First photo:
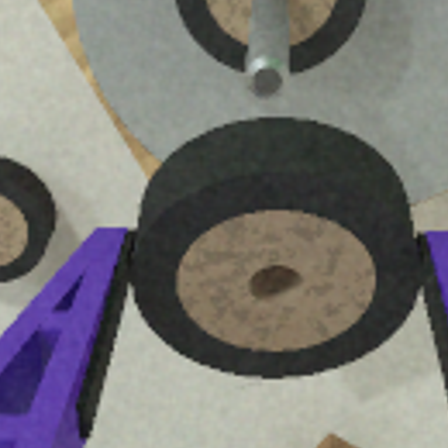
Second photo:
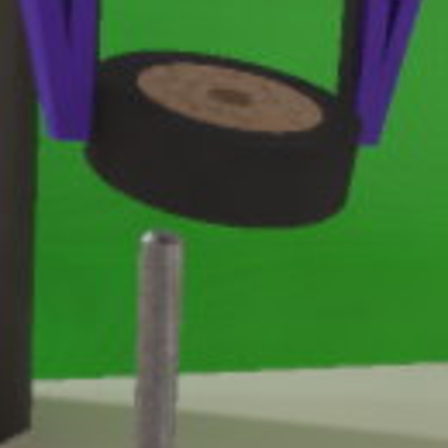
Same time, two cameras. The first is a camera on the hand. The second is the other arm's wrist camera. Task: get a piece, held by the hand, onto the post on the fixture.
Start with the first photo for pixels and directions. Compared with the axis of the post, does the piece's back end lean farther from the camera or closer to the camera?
farther
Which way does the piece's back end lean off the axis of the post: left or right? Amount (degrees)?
2° right
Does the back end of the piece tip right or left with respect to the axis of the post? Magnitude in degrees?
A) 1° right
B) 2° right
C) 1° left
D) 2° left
B
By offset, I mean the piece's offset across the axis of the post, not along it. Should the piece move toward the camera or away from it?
toward
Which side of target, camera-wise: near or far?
Far.
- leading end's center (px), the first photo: [274, 223]
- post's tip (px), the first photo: [267, 81]
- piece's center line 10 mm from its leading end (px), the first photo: [276, 272]
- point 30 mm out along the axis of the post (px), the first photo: [264, 170]
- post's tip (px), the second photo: [163, 232]
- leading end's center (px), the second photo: [217, 176]
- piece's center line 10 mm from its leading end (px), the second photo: [228, 112]
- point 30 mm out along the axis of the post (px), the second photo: [171, 42]
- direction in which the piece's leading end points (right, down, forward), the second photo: [-0.24, 0.86, 0.44]
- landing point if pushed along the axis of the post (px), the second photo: [212, 257]
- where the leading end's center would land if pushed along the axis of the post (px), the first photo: [275, 184]
